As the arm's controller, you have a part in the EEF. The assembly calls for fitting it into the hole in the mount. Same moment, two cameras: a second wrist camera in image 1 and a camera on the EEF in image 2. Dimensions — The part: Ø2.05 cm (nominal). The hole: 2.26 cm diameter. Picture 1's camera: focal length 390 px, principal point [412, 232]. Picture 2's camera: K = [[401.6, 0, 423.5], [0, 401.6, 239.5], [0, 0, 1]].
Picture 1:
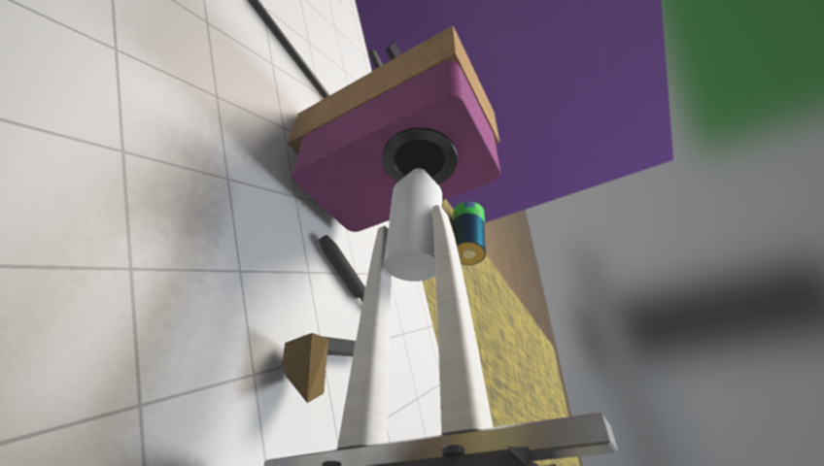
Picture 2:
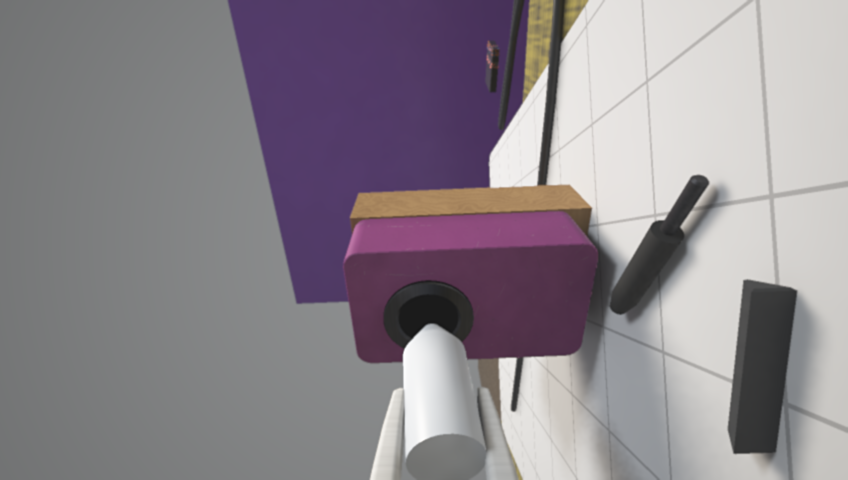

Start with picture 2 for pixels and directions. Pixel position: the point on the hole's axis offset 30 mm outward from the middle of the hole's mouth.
[430, 383]
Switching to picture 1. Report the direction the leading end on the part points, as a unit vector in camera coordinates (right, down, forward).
[0.06, -0.79, 0.62]
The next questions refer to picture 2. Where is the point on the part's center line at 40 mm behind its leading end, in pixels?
[443, 429]
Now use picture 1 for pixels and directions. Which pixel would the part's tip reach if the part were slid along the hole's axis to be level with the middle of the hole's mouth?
[418, 163]
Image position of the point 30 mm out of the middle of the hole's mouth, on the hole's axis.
[419, 210]
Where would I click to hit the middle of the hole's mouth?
[419, 161]
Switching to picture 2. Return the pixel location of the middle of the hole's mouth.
[428, 320]
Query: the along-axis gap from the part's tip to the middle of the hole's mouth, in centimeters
0.69 cm
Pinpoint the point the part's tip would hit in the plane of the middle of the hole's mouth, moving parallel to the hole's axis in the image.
[431, 318]
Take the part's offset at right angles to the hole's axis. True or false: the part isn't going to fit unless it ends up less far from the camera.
False
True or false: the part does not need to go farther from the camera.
False
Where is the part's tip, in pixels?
[431, 331]
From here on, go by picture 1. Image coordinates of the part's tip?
[418, 174]
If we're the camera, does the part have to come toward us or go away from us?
toward us
